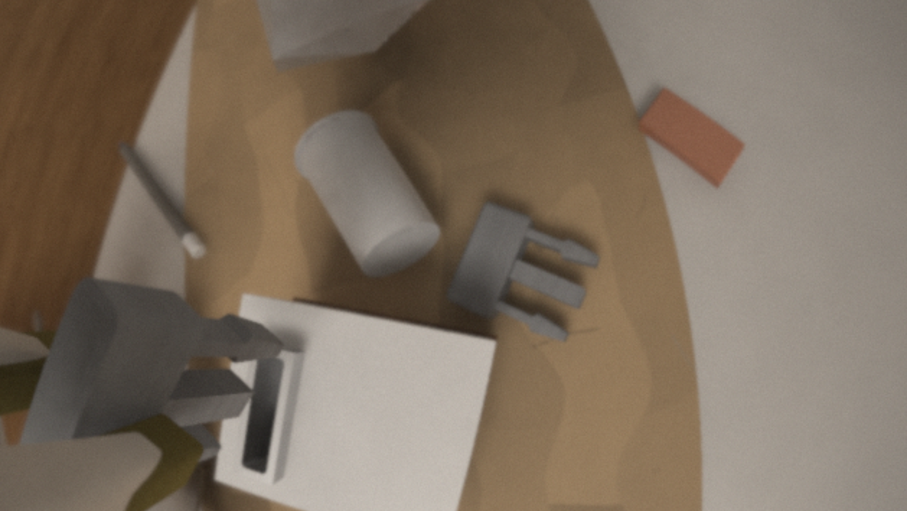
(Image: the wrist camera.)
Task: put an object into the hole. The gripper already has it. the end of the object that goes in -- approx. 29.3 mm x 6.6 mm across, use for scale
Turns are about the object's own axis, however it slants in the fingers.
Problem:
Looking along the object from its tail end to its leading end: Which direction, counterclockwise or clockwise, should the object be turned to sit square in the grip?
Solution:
counterclockwise
